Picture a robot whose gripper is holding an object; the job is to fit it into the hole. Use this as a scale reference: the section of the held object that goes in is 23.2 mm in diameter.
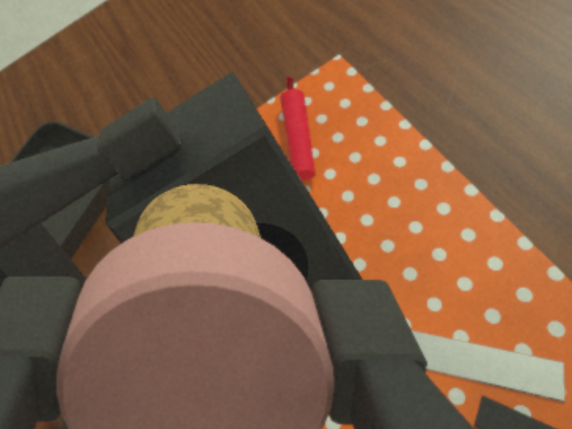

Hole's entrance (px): (252, 273)
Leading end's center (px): (196, 240)
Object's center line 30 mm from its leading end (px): (195, 376)
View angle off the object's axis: 32°
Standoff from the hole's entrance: 1.67 cm
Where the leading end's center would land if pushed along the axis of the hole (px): (188, 194)
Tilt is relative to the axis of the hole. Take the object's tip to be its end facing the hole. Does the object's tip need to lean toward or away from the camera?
It needs to lean toward the camera.
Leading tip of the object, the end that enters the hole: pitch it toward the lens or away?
Toward the lens
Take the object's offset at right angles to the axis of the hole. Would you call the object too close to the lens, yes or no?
Yes
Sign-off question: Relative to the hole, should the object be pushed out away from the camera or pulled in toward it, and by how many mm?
Out away from the camera, 21.8 mm
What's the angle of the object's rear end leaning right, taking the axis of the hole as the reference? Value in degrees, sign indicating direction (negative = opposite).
-6
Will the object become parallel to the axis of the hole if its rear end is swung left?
No
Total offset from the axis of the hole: 2.35 cm
